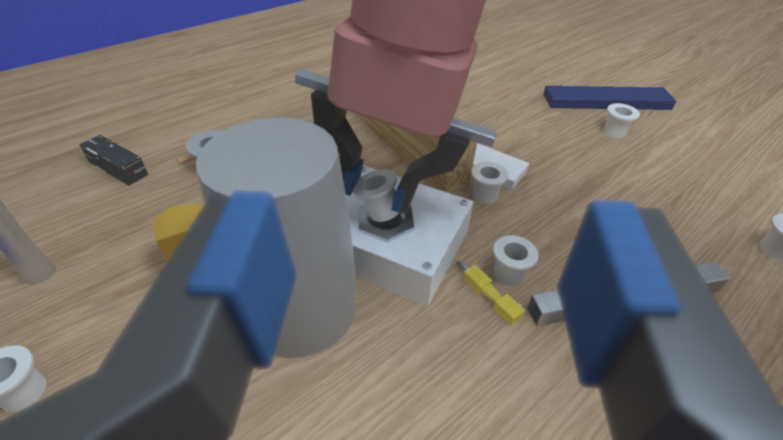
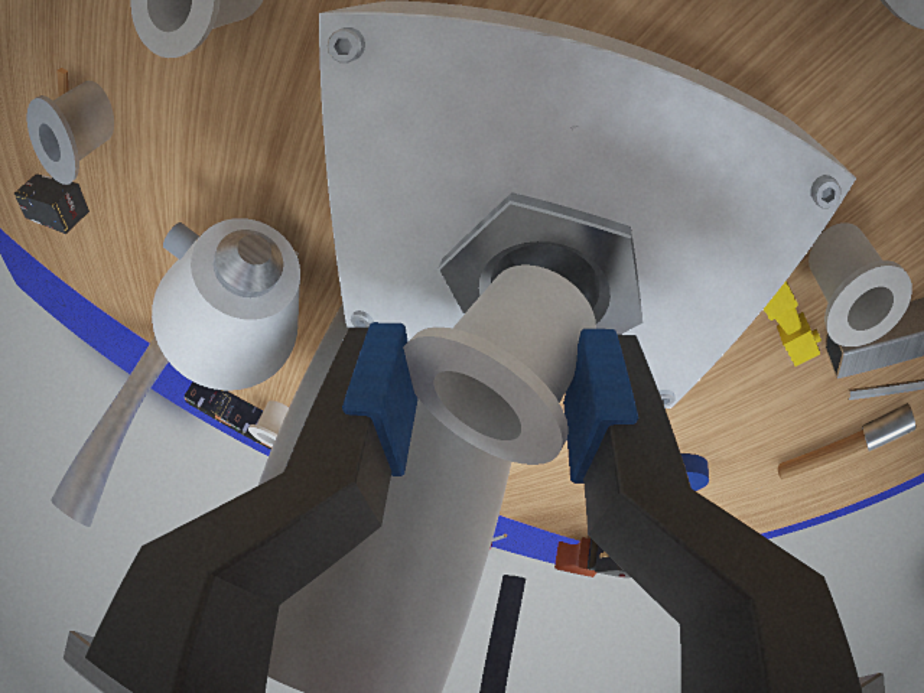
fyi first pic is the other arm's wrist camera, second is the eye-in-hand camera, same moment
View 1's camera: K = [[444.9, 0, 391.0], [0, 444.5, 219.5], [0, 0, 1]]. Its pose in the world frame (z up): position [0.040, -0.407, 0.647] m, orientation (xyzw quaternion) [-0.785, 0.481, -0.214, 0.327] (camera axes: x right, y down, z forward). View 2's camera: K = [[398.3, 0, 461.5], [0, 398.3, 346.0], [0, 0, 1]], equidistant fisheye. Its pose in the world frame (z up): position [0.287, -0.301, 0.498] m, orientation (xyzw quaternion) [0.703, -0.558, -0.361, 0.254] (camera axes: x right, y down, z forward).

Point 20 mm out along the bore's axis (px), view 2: (533, 379)
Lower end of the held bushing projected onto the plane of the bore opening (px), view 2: (543, 296)
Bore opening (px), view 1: (385, 216)
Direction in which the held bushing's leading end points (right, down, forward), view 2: [0.54, -0.66, 0.52]
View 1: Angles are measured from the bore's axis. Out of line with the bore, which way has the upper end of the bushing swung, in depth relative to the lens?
Away from the lens
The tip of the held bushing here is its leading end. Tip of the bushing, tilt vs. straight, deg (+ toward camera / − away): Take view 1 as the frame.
6°
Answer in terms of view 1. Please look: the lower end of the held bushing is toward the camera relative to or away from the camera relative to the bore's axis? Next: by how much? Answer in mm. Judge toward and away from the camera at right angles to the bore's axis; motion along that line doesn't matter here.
0.0 mm
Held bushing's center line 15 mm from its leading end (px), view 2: (502, 370)
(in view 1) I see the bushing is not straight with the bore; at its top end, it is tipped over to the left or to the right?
It is tipped to the left.
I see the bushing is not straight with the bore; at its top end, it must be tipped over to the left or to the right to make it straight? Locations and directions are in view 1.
It must be tipped to the right.
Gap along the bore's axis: 4.9 mm
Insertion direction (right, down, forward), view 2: [0.22, -0.76, 0.61]
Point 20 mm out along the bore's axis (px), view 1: (386, 193)
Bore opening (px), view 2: (544, 296)
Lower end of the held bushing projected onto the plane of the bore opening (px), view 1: (385, 216)
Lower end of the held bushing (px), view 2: (541, 314)
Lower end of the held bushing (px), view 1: (385, 210)
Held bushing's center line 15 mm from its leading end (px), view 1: (378, 193)
